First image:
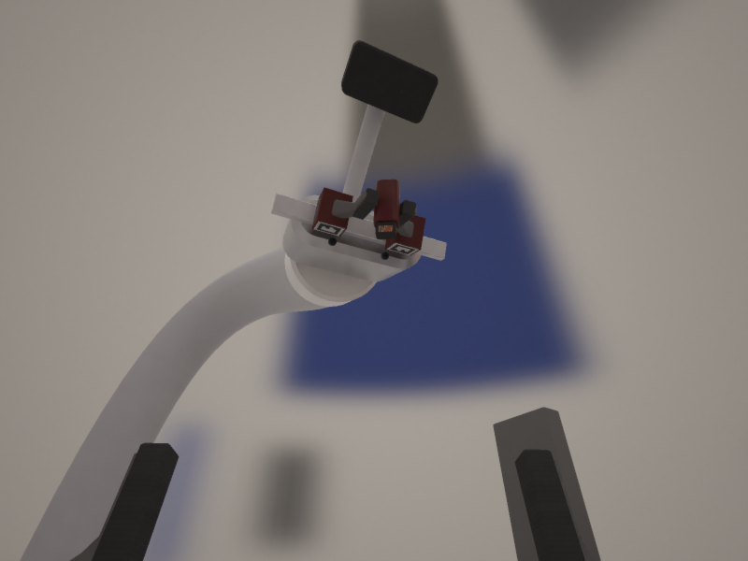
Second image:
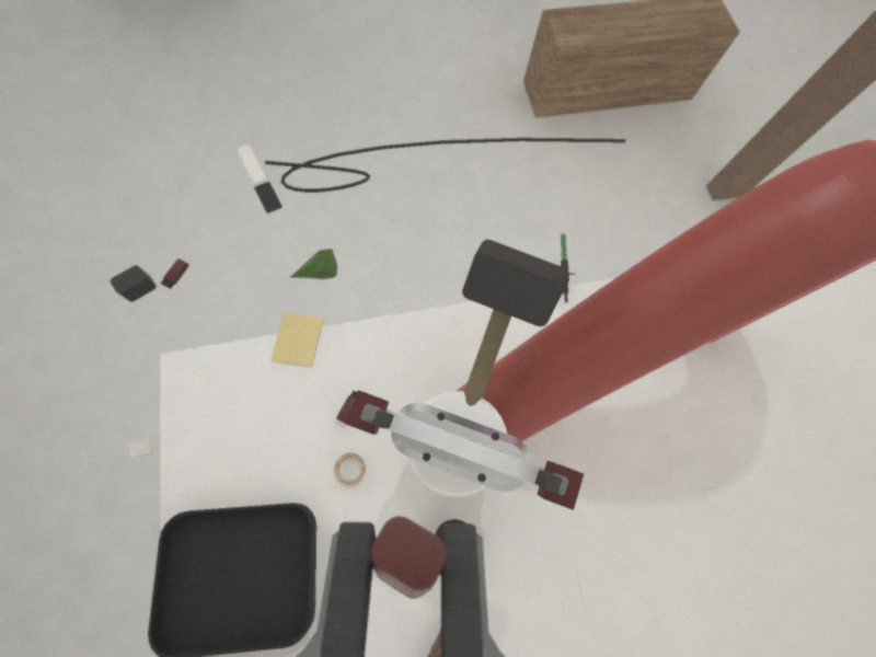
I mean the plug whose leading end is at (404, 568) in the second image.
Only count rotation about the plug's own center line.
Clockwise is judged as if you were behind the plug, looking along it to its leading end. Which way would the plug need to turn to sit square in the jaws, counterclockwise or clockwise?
counterclockwise

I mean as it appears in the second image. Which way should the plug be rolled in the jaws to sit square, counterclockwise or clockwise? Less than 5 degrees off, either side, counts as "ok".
counterclockwise
